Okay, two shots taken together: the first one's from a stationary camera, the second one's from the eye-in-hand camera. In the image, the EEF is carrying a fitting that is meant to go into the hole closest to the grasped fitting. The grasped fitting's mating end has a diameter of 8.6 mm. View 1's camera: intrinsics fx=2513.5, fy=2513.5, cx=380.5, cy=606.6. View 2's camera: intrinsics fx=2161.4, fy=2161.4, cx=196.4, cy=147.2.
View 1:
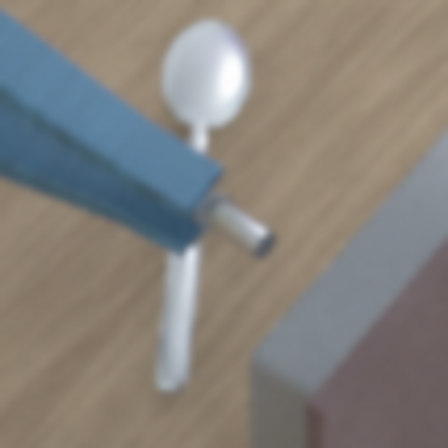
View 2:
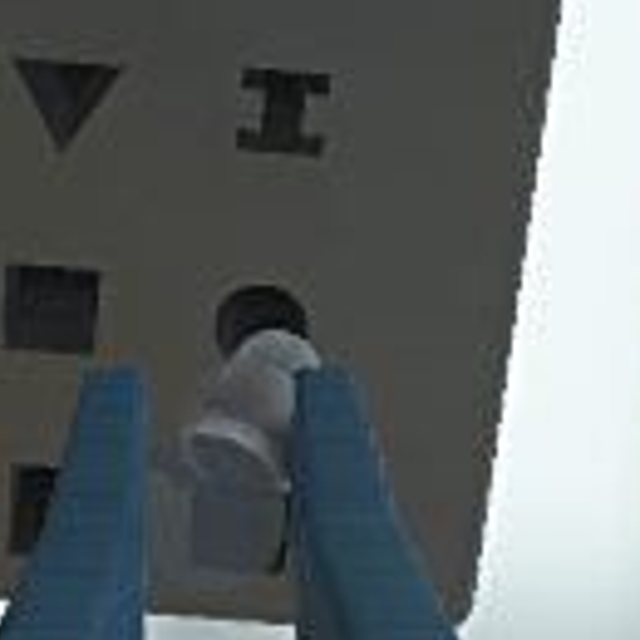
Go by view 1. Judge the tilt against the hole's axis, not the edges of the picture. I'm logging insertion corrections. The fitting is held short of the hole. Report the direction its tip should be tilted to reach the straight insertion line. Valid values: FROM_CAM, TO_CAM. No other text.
FROM_CAM
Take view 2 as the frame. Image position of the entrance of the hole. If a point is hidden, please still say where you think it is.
[260, 327]
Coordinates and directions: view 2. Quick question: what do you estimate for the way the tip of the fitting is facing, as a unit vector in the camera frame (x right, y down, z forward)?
[0.18, -0.17, 0.97]
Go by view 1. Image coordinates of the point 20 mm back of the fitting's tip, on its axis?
[212, 209]
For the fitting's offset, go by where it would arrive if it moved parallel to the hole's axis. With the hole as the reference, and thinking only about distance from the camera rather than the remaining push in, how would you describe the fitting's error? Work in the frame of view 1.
Further from the camera than the target
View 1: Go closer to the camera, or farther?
Closer.
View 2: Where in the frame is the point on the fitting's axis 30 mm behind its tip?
[221, 479]
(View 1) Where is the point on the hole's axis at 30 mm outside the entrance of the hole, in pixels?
[235, 256]
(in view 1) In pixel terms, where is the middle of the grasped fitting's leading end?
[265, 246]
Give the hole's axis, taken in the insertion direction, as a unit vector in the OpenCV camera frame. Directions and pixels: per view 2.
[0.02, -0.33, 0.94]
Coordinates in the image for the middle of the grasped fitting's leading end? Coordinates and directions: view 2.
[276, 374]
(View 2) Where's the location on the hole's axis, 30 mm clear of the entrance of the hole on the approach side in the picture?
[264, 464]
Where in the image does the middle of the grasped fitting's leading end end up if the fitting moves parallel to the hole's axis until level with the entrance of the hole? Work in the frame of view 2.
[272, 267]
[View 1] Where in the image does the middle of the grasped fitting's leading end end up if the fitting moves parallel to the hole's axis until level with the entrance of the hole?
[344, 296]
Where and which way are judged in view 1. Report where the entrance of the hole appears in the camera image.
[328, 315]
